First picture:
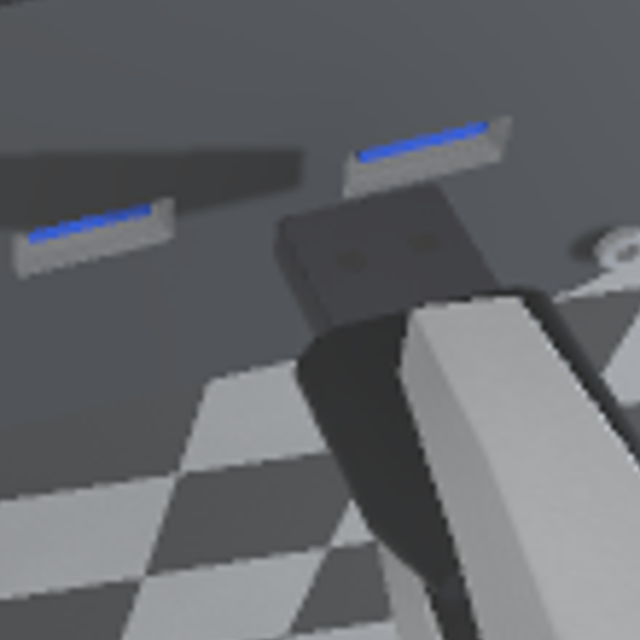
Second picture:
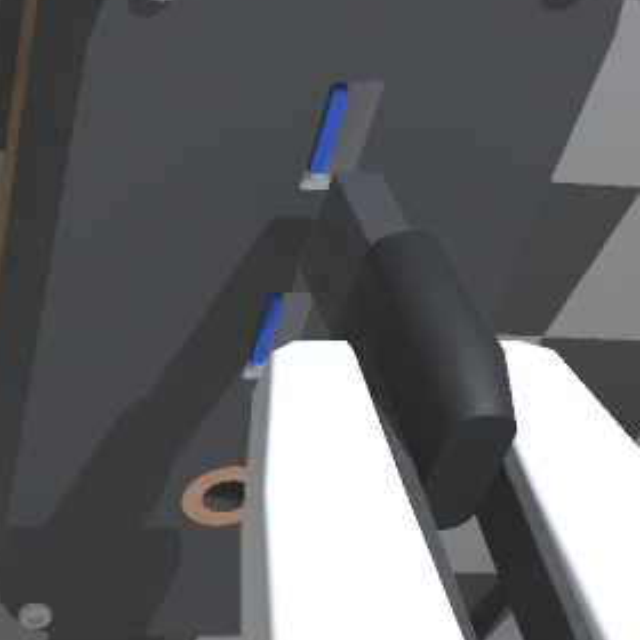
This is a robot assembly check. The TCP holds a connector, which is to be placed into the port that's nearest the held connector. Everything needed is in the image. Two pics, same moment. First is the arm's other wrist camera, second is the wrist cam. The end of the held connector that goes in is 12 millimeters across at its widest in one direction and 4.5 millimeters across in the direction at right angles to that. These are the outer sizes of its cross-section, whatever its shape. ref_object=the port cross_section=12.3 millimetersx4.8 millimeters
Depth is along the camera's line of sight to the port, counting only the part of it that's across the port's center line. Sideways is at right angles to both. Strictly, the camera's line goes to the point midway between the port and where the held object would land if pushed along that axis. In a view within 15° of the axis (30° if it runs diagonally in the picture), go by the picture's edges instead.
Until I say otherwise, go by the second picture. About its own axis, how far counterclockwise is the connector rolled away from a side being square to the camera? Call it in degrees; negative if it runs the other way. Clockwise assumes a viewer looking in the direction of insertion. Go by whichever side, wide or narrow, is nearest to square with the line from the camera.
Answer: -33

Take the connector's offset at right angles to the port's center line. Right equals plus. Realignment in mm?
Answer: 3.5 mm

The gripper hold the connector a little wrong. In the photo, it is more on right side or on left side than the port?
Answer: Left side

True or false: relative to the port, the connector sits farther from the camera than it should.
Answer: True

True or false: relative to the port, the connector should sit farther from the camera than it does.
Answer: False

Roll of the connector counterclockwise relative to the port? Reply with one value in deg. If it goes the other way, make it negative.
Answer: -1

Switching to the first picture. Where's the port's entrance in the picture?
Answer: (426,157)

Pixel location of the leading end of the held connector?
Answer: (353,218)

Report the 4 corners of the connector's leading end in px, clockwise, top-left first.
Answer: (276,216), (437,179), (429,220), (272,257)

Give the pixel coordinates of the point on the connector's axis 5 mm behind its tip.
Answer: (380,265)

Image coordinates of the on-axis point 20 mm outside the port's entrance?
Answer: (546,351)

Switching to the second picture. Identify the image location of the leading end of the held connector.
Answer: (338,221)

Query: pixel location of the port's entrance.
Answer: (341,137)

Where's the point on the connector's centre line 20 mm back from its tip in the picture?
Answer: (410,368)

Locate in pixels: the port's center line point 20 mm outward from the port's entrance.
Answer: (413,277)

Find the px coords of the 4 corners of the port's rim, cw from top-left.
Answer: (332,82), (385,81), (349,189), (299,189)

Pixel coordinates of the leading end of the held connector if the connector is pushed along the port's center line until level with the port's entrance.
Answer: (326,196)

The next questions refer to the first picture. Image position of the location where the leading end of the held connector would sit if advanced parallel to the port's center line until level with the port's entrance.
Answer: (333,183)
